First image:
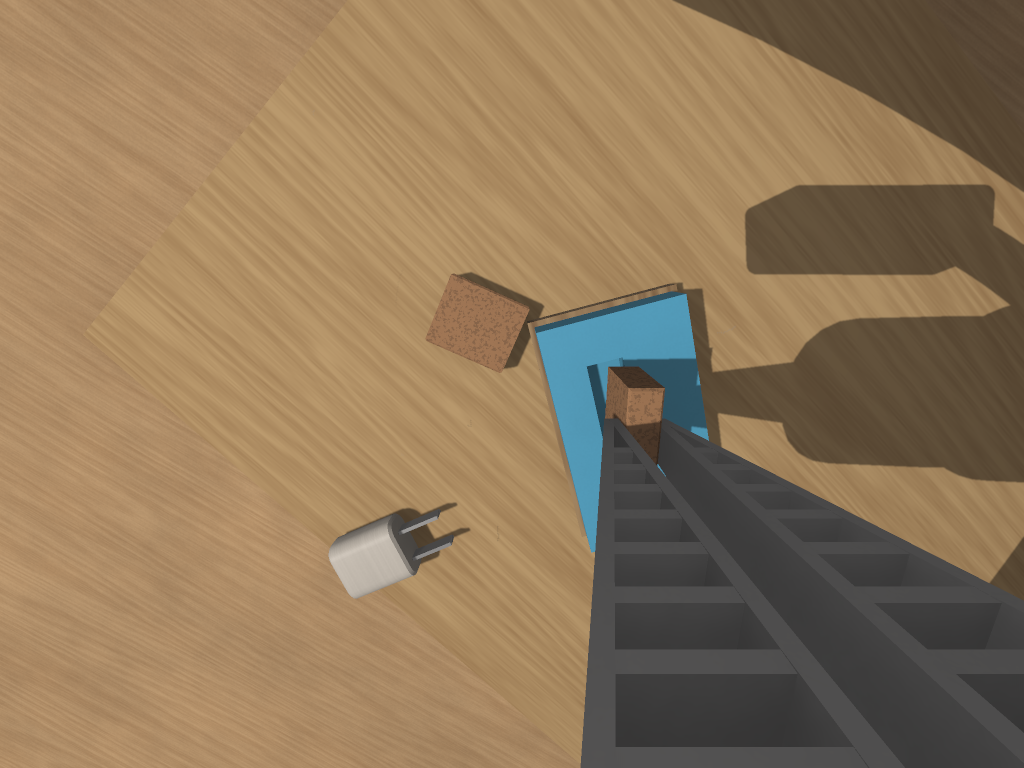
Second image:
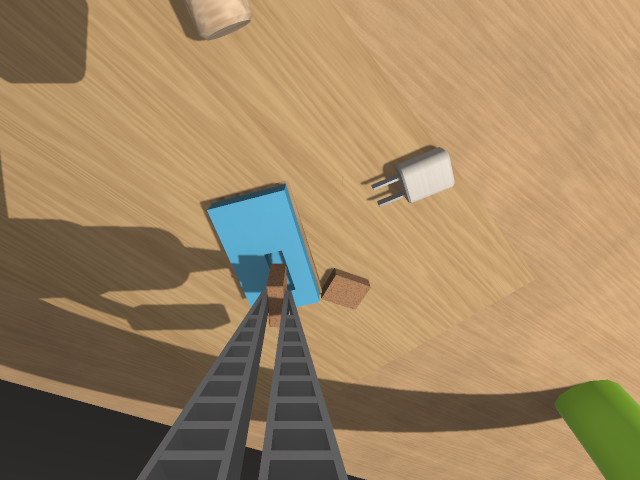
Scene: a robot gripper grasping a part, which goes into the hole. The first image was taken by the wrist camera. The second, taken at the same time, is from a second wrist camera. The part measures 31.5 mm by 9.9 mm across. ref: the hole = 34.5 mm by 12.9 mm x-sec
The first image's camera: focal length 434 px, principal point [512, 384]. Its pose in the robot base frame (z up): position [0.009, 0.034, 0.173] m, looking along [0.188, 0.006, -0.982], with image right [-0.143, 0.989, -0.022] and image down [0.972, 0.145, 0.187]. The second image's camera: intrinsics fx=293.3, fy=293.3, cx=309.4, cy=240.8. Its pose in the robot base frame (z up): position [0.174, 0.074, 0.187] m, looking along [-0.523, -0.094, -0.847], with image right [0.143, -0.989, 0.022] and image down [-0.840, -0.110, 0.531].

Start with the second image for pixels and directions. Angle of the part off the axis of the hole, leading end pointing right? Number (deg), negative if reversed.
0

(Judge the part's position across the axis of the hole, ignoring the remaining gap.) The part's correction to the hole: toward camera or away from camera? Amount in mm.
Toward camera, 1.6 mm.

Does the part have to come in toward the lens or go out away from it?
in

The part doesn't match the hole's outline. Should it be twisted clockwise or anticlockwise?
anticlockwise

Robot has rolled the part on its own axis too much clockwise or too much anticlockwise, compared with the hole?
clockwise
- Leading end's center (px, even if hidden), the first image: [619, 411]
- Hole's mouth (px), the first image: [614, 406]
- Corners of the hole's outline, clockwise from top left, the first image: [586, 366], [622, 357], [640, 445], [606, 453]
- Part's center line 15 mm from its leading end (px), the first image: [631, 427]
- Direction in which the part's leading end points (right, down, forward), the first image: [0.00, -0.27, 0.96]
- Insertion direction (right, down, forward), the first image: [0.00, -0.27, 0.96]
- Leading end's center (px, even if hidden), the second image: [279, 282]
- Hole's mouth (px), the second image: [280, 272]
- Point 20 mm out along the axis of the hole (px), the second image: [277, 289]
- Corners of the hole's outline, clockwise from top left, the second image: [264, 254], [281, 250], [295, 289], [279, 293]
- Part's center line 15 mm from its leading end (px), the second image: [277, 295]
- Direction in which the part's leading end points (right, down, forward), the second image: [0.00, -0.46, 0.89]
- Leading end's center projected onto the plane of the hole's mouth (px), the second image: [281, 274]
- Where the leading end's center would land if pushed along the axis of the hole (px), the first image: [613, 402]

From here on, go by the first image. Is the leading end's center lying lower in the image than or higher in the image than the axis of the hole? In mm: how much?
1.7 mm higher

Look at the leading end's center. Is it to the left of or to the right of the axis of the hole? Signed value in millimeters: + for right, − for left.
-0.4

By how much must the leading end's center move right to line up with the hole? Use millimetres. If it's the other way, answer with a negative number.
0.4
